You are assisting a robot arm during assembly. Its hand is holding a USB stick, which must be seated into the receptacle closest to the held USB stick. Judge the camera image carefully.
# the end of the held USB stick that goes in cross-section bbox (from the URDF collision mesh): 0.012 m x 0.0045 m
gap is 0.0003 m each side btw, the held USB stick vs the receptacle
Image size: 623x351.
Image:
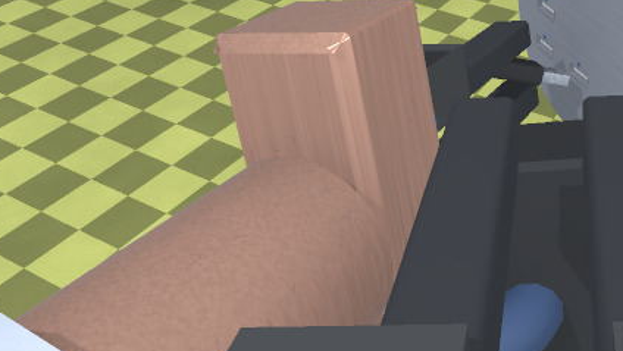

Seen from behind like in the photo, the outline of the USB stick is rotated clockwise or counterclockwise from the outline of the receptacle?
counterclockwise
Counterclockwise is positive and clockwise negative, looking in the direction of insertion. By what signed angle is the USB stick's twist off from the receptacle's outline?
+16°
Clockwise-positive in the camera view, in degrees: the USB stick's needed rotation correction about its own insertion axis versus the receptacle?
16°
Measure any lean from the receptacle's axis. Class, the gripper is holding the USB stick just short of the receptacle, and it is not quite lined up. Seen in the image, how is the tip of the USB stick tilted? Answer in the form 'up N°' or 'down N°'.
down 26°
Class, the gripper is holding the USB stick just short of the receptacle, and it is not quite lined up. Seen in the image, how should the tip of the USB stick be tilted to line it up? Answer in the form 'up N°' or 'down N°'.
up 26°
